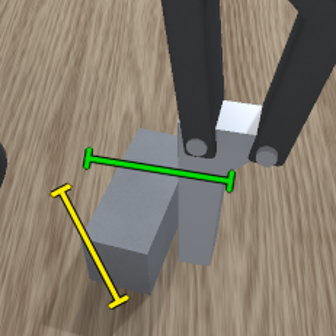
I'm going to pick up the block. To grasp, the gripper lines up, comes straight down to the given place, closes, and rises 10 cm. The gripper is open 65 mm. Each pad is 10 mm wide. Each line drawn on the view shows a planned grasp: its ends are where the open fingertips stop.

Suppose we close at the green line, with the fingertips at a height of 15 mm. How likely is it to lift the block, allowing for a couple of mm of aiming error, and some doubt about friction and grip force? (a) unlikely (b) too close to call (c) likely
c
